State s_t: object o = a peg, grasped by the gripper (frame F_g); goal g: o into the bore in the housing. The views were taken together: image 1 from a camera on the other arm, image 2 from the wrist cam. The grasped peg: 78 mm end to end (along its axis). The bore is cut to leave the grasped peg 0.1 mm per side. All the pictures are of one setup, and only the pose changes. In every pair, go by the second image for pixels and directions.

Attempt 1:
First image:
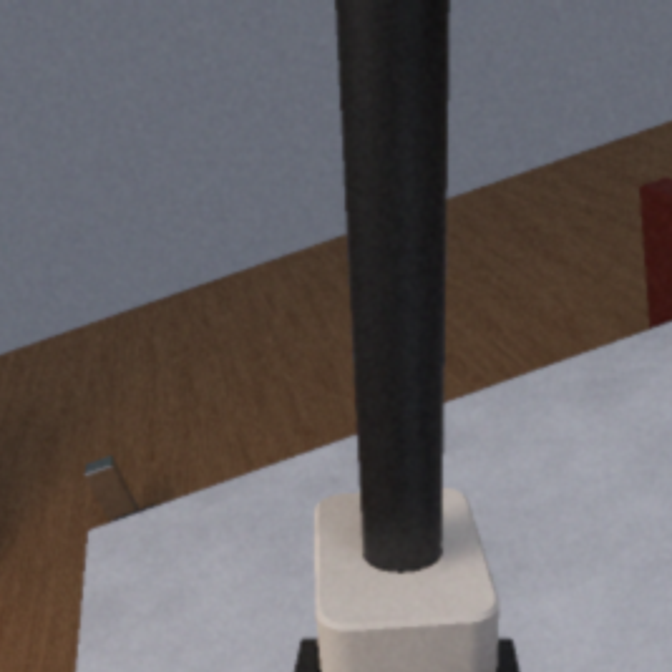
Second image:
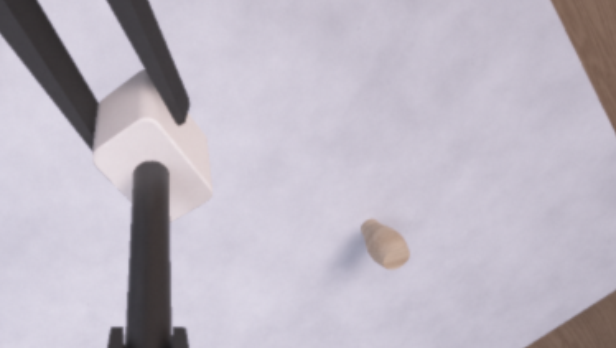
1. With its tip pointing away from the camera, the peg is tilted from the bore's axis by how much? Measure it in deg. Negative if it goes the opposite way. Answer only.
0

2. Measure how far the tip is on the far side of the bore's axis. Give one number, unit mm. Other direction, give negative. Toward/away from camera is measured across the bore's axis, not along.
0.0

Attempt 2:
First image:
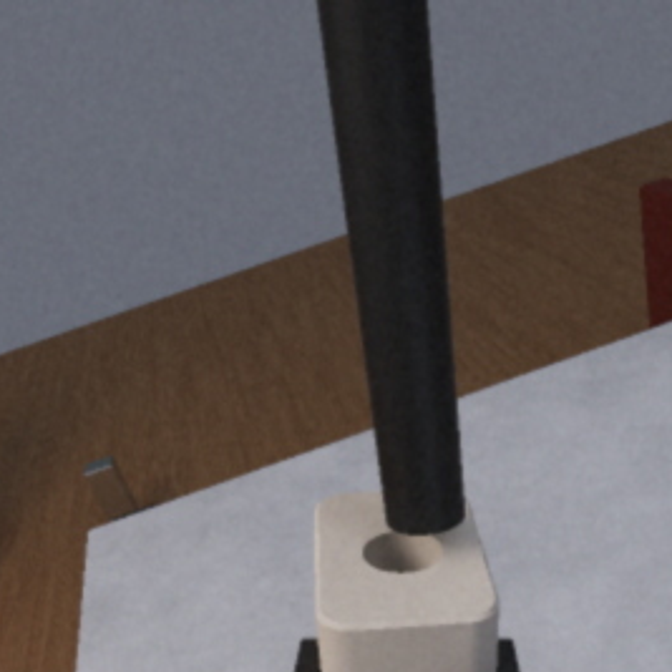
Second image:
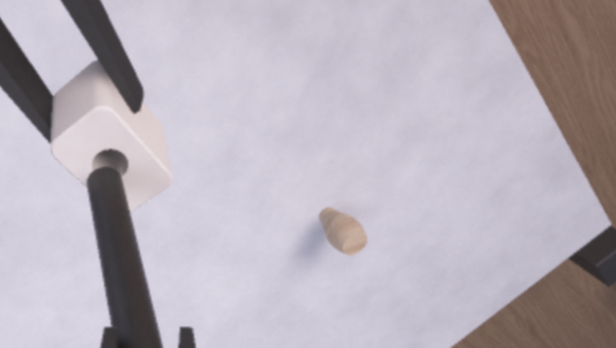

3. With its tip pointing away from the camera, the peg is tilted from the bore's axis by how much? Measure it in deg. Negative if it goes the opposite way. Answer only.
0

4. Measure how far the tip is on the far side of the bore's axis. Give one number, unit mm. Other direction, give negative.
+2.4

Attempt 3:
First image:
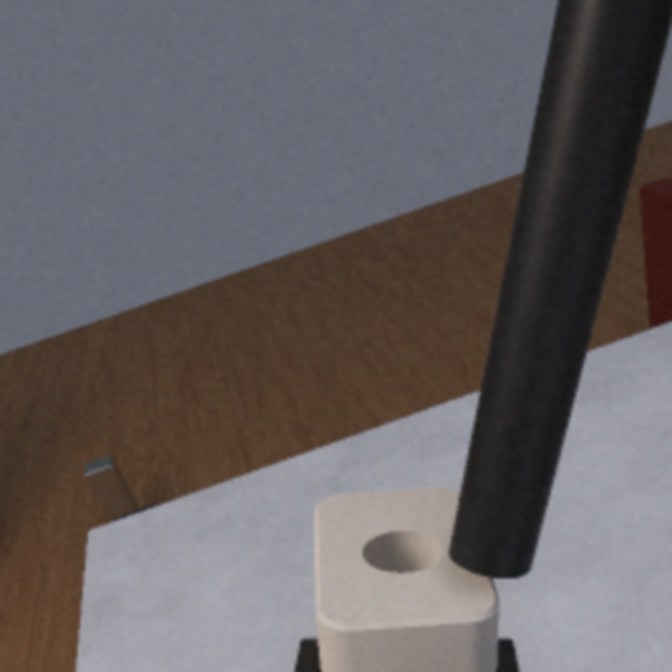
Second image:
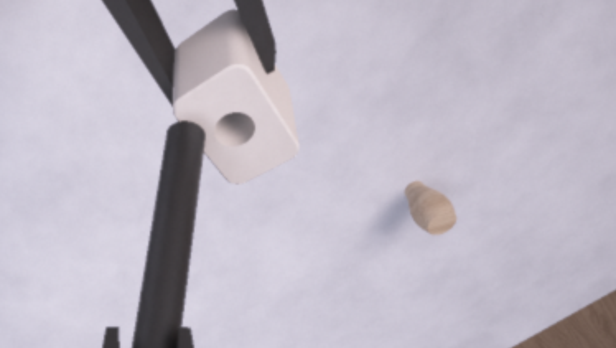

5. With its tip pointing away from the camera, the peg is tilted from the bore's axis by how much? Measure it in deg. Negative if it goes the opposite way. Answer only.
-10
